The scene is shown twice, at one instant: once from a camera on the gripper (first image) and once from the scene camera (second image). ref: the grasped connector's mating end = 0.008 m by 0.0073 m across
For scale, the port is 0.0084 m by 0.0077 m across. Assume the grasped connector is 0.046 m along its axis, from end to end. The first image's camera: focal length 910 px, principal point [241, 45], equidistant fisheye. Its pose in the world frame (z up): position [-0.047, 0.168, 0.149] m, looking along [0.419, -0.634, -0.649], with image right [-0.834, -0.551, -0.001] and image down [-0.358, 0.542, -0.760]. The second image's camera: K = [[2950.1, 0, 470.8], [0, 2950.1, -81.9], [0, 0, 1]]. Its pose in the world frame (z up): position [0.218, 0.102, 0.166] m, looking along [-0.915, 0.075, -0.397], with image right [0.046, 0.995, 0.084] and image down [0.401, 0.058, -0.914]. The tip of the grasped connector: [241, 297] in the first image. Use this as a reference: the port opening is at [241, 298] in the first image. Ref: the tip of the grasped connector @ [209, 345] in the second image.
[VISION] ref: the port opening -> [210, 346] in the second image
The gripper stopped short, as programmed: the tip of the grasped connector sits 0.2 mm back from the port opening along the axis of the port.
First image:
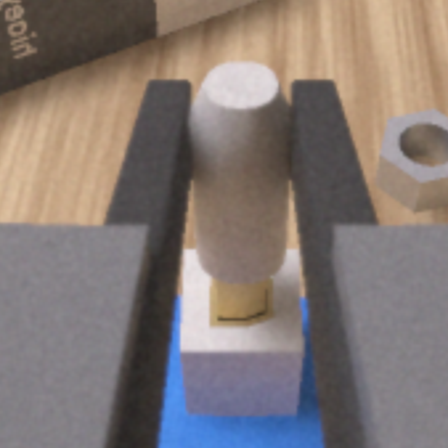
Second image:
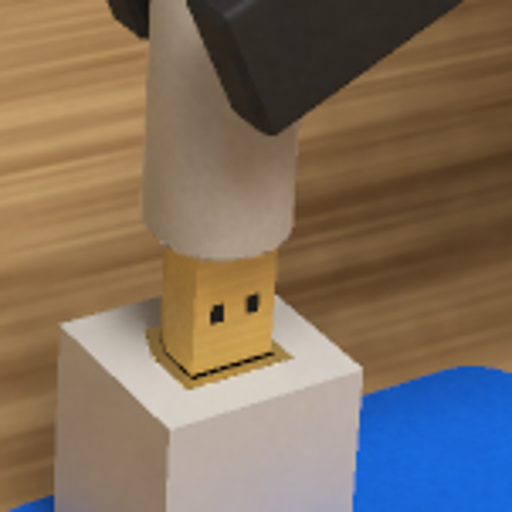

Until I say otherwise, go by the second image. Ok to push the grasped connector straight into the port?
Yes. It's lined up and straight, so push it straight in.
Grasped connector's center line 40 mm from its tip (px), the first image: [241, 119]
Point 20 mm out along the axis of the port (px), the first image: [241, 220]
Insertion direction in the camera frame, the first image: [0.00, 0.76, 0.65]
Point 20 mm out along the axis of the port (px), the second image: [222, 143]
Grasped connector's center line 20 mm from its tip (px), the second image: [220, 142]
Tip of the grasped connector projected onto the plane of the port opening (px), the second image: [209, 347]
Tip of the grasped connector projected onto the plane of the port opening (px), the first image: [241, 297]

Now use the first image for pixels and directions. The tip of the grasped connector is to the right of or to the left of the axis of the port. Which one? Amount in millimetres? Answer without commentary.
0.0 mm

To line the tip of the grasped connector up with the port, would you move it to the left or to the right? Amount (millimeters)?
0.0 mm
